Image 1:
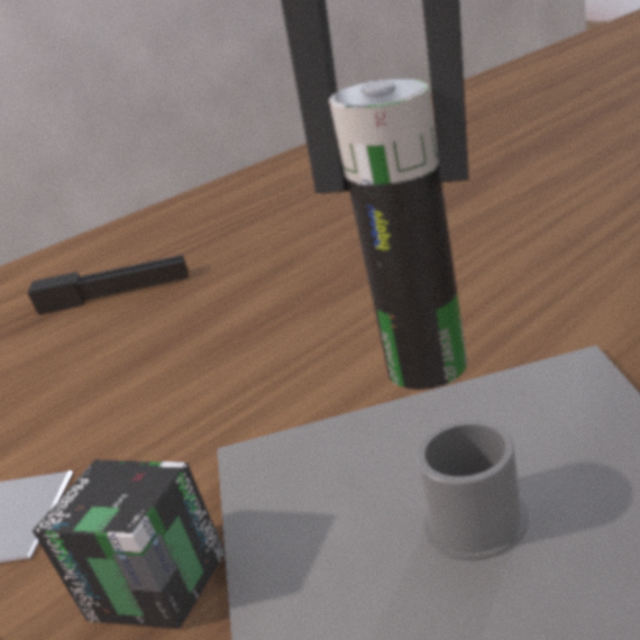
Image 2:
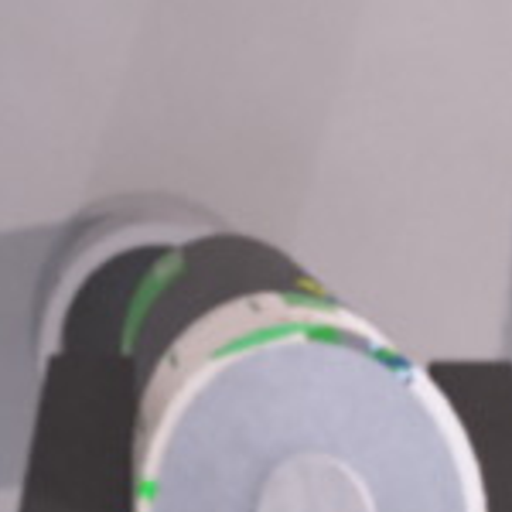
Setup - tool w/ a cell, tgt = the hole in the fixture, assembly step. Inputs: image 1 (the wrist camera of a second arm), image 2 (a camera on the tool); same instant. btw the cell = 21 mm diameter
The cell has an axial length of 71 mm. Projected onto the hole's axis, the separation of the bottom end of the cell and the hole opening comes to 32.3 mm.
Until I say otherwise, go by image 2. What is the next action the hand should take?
Move the cell 6.1 mm left and 4.7 mm down in the image. Then guide it straight in.
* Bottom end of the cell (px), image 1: [427, 367]
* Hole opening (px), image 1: [465, 449]
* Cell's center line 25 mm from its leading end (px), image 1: [412, 282]
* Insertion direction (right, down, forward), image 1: [0.10, 0.82, 0.57]
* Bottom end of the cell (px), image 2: [228, 349]
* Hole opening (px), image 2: [157, 356]
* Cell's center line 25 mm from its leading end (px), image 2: [249, 392]
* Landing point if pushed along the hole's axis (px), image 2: [209, 310]
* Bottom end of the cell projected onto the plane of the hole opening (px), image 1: [444, 462]
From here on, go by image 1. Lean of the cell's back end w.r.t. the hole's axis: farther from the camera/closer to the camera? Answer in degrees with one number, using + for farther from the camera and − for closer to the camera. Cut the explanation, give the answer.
0
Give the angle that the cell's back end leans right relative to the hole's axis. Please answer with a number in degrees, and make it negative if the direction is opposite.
0
